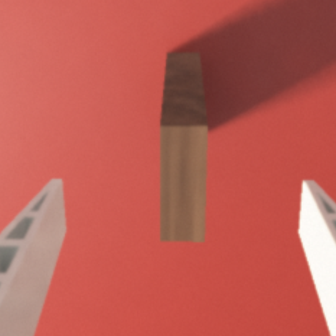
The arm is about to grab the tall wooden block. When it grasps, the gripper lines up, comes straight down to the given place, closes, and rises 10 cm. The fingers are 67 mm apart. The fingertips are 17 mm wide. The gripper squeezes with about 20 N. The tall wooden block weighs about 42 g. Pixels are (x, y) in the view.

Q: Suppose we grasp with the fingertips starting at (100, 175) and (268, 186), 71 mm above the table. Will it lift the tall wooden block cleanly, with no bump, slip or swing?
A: Yes
